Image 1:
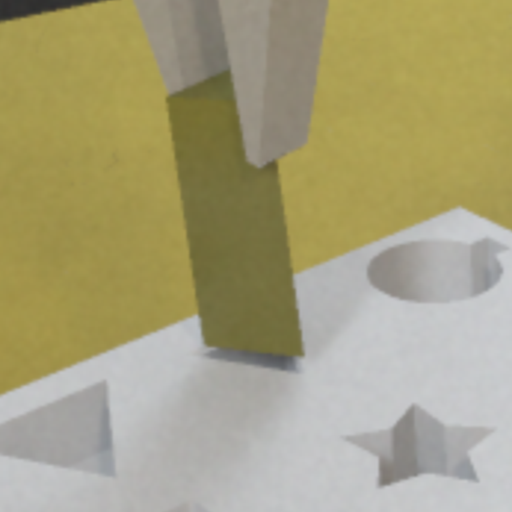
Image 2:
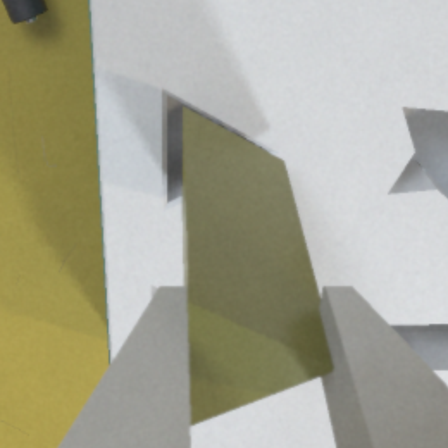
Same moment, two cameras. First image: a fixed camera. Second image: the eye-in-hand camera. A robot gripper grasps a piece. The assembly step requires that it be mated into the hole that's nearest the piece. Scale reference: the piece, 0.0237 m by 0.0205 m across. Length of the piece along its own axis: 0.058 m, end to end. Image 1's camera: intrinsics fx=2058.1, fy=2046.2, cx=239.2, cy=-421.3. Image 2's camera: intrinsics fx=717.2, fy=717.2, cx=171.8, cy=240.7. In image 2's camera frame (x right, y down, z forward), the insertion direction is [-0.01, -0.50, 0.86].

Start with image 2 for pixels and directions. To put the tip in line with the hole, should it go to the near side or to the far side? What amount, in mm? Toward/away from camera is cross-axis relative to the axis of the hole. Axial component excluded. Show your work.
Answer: Image 2: tip at (216, 160), hole at (201, 152)
Image 1: tip at (265, 334), hole at (258, 346)
Let g be the gap along the axis, d the offset away from image 2's camera, and s the offset to the right in image 2
s ≈ 2.9 mm
In image 2 it looks 1.9 mm out along the axis: 0.4 g + 0.92 d - 0.02 s = 1.9
In image 1 it looks 2.3 mm out along the axis: 0.88 g - 0.33 d - 0.34 s = 2.3
Solving: g = 3.9 mm, d = 0.4 mm
Answer: near side, 0.4 mm
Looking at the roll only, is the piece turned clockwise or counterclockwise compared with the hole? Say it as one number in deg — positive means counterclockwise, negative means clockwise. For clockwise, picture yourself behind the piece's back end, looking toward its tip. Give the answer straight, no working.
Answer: 0
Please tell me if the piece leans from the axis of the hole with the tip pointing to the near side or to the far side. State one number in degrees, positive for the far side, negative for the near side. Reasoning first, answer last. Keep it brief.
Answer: If it were straight, the piece would be seen about 24° from end-on
It's seen about 29° from end-on
Its back end leans 29 - 24 = 5° to the far side, so its tip points to the near side
Answer: -5
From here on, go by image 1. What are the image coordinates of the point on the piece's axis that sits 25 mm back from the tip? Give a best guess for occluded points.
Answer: (250, 228)
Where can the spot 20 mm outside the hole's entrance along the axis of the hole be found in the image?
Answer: (253, 259)
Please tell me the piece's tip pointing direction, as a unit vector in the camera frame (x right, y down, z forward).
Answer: [0.13, 0.97, 0.18]
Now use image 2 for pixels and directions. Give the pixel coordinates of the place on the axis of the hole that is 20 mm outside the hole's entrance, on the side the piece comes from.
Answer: (205, 196)
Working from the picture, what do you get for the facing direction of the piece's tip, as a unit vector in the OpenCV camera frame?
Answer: [0.00, -0.58, 0.82]
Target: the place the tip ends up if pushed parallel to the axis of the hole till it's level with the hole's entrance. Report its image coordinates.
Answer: (215, 152)
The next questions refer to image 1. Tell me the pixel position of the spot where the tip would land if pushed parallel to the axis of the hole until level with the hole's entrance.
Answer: (266, 351)
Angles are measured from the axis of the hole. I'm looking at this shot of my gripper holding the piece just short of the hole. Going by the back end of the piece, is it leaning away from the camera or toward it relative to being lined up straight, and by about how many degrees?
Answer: Toward the camera, 2°
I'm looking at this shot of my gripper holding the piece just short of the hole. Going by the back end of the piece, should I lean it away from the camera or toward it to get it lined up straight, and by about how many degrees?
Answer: Away from the camera, 2°
